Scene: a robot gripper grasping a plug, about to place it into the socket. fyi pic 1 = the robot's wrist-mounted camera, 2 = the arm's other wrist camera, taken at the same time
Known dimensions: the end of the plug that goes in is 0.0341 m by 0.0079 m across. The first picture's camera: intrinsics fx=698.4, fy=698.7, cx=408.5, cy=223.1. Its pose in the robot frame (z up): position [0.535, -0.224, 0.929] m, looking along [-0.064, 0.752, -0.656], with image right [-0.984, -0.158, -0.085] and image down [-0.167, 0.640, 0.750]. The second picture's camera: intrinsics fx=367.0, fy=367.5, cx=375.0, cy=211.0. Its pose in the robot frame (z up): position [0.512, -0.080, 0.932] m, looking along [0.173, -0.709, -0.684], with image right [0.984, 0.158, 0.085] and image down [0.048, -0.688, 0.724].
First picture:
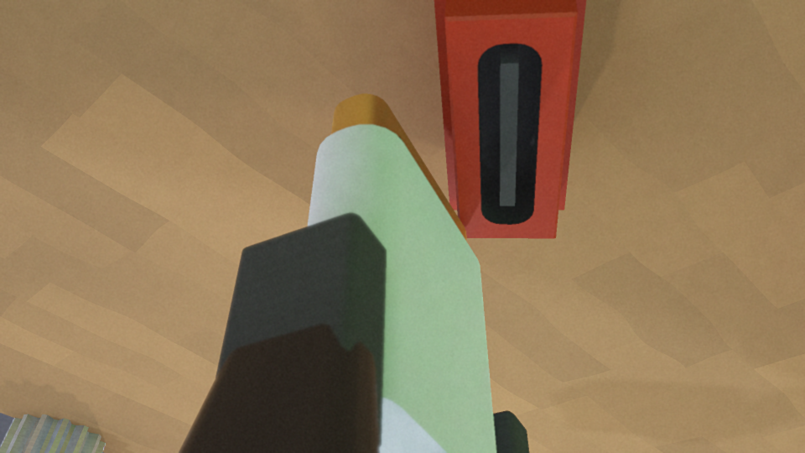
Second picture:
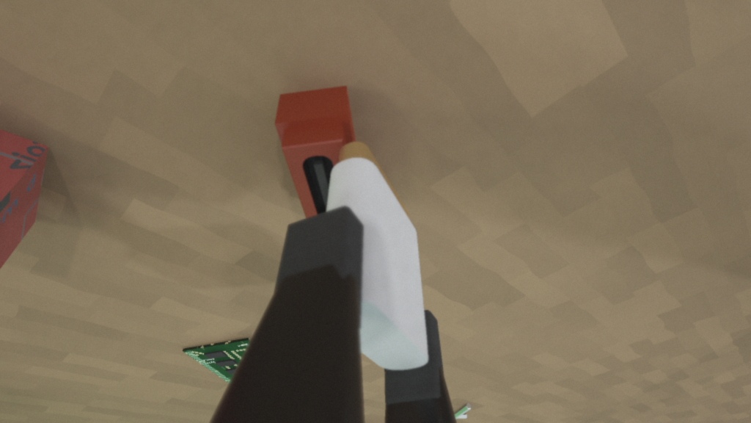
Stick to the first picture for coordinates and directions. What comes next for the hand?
Tilt the plug's back end 5° left, pivoting on its leading end. Roll it 20° clockwise, as seen from its back end. Shift the plug 14.8 mm right and 6.2 mm to the near side. Then slide it straight in.
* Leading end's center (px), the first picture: x=405, y=178
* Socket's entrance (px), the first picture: x=508, y=145
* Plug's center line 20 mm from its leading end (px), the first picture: x=405, y=284
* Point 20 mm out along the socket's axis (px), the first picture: x=509, y=253
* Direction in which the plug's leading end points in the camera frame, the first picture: [0.00, -0.74, 0.67]
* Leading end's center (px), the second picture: x=377, y=186
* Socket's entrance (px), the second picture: x=327, y=201
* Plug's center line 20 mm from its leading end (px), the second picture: x=377, y=242
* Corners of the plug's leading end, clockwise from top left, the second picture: x=335, y=148, x=362, y=137, x=411, y=218, x=388, y=225
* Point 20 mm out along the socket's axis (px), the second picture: x=327, y=255
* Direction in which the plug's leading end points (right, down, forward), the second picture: [0.00, -0.74, 0.67]
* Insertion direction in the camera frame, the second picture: [-0.08, -0.72, 0.68]
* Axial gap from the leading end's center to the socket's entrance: 1.6 mm
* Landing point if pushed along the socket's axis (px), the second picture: x=376, y=182
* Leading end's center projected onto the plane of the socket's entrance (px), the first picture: x=406, y=171

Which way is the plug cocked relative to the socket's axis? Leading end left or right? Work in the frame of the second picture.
Right
